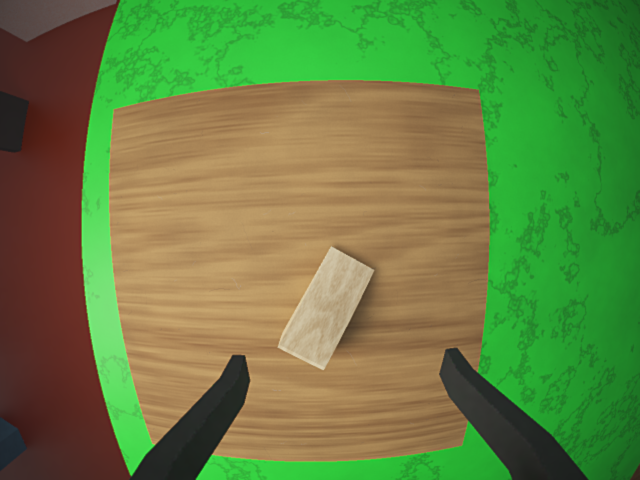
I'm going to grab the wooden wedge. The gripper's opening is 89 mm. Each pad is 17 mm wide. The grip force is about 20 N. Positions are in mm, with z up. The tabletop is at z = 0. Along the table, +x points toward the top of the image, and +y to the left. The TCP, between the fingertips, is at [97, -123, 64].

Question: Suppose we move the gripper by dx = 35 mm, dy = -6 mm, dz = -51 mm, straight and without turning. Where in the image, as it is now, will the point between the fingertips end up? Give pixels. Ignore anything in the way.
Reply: [352, 272]

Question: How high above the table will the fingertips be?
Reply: 13 mm

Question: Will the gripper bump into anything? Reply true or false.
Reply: false
